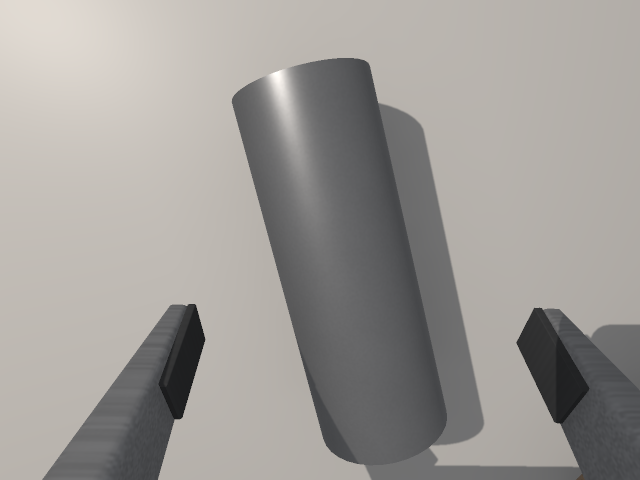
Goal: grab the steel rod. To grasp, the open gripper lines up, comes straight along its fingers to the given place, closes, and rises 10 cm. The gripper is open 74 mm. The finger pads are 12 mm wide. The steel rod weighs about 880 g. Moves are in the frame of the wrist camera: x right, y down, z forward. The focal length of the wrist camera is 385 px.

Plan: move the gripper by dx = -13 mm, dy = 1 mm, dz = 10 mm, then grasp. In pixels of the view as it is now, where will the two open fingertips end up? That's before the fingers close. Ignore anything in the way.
(160, 317) and (451, 320)

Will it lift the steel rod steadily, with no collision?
No
